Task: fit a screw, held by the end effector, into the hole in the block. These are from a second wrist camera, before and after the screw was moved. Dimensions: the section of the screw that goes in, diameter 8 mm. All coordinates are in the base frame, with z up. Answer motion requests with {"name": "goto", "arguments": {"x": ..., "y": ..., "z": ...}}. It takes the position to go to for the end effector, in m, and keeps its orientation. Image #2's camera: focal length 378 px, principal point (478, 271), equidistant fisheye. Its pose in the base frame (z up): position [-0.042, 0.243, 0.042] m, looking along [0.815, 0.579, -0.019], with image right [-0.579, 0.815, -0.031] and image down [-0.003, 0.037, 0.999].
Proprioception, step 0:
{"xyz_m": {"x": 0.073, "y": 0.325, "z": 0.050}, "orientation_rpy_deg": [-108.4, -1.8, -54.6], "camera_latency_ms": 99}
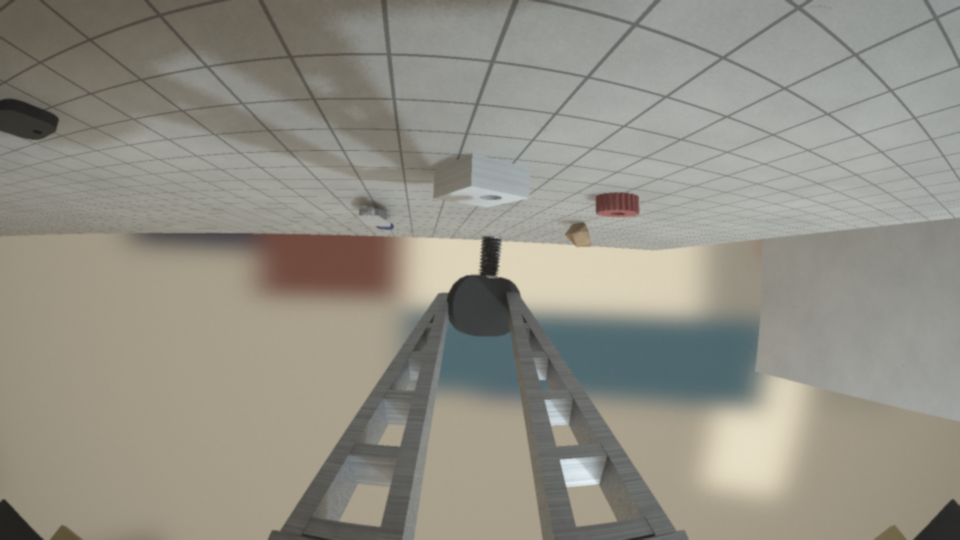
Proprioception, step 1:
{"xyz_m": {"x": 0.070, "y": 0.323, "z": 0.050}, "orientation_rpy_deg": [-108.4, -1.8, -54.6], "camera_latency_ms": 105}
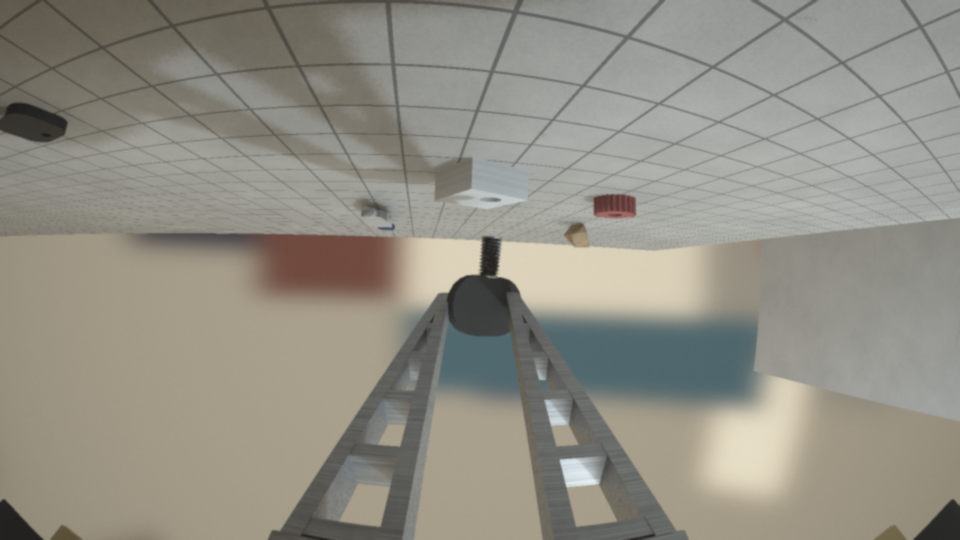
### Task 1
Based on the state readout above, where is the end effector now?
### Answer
{"x": 0.070, "y": 0.323, "z": 0.050}
